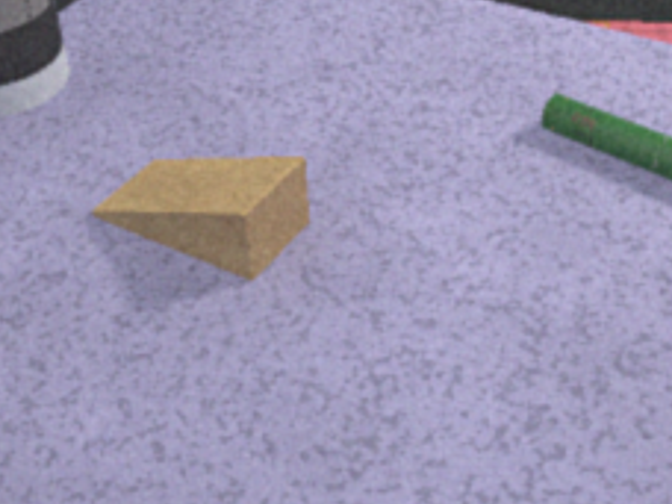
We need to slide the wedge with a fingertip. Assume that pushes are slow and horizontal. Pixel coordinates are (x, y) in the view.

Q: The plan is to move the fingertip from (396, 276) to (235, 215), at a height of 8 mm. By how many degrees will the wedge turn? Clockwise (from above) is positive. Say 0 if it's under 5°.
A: 0
